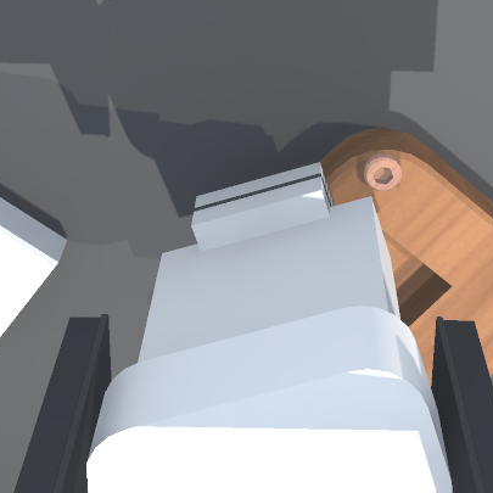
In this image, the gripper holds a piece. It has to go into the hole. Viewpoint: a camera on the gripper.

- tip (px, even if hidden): (277, 230)
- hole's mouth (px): (353, 291)
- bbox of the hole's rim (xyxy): [254, 202, 452, 375]
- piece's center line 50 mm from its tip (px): (271, 431)
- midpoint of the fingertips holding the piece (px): (272, 380)
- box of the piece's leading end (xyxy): [201, 162, 351, 296]
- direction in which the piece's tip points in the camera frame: [-0.01, -0.34, 0.94]
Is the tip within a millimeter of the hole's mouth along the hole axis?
yes
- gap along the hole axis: 1 mm
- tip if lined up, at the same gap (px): (353, 293)
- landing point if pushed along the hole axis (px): (277, 229)
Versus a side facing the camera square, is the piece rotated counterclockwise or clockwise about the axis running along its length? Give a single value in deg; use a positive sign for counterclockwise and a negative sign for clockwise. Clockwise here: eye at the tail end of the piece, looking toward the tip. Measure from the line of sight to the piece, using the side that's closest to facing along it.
19
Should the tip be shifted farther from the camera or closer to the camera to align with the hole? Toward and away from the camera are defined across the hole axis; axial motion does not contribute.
farther
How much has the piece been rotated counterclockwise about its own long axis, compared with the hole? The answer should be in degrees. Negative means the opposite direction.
-31
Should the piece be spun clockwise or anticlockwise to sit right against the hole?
anticlockwise
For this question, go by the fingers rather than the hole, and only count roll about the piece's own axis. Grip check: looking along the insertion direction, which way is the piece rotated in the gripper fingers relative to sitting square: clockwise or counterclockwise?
Counterclockwise
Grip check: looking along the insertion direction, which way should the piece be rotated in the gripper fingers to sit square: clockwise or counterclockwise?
Clockwise
